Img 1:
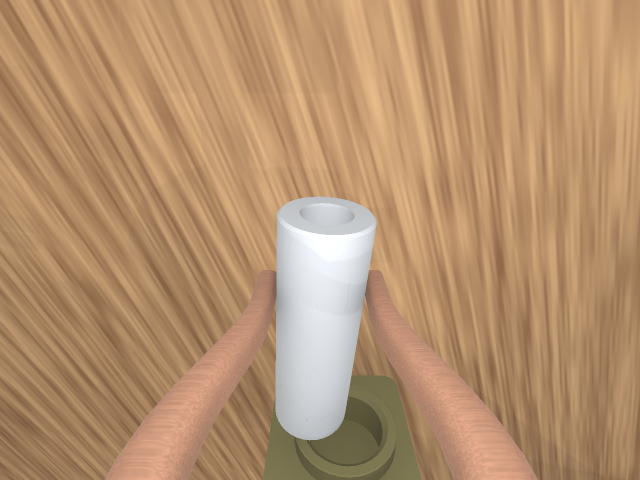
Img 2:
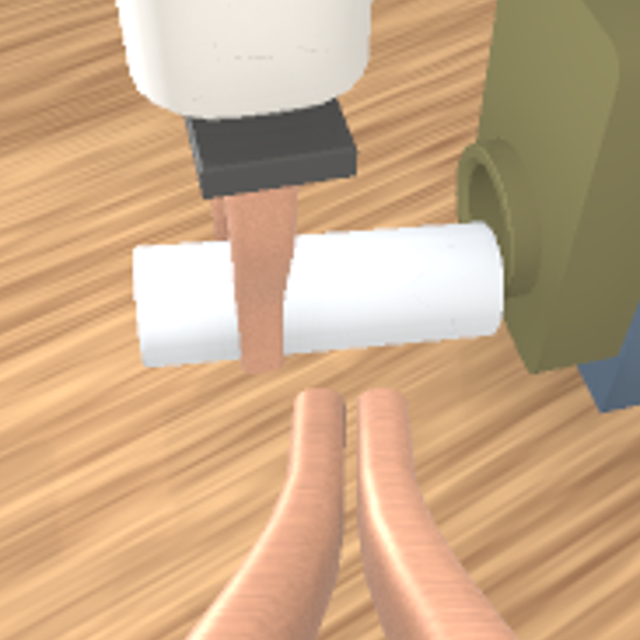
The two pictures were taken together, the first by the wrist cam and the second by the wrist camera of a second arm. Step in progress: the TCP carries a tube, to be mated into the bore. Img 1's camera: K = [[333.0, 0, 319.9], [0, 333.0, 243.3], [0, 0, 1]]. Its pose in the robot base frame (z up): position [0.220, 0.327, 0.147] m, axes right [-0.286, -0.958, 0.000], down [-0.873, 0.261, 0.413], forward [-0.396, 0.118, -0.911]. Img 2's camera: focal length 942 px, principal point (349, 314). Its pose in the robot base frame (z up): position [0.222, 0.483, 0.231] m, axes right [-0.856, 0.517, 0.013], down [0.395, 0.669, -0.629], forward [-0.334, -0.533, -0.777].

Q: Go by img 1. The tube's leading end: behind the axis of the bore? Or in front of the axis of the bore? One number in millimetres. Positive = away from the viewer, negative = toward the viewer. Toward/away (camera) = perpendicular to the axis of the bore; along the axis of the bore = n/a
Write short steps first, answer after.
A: Img 1: tip at (310, 405), bore at (345, 423)
Img 2: tip at (484, 278), bore at (481, 223)
Let g be the gap along the axis, d the offset away from img 1's camera, and s the offset to the right in img 1
s ≈ -14.4 mm
In img 1 it looks 5.3 mm out along the axis: 0.61 g + 0.79 d + 0.06 s = 5.3
In img 2 it looks 1.7 mm out along the axis: 0.95 g + 0.24 d + 0.2 s = 1.7
Solving: g = 3.5 mm, d = 5.1 mm
So: +5.1
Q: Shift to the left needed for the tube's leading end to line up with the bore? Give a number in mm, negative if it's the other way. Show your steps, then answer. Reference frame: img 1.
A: Tip at (310, 405), bore at (345, 423)
Gap along the axis ≈ 3.5 mm
Pushed straight in, it lands at (310, 411)
Its miss has a component of 34.6 px to the left
Scale that way ≈ 2.41 px/mm
Offset = 34.6 / 2.41 = 14.4 mm
So: -14.4
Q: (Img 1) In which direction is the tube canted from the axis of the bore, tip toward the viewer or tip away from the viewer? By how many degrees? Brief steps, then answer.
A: If it were straight, the tube would be seen about 40° from end-on
It's seen about 36° from end-on
Its rear end leans 40 - 36 = 4° toward the viewer, so its tip points away from the viewer
So: away, 4 deg
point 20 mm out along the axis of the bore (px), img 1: (346, 387)
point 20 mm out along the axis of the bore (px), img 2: (408, 236)
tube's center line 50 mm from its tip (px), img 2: (292, 294)
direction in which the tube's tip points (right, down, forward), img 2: [0.98, -0.09, 0.18]
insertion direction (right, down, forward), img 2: [0.97, -0.19, 0.17]
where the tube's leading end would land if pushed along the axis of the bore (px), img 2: (497, 276)
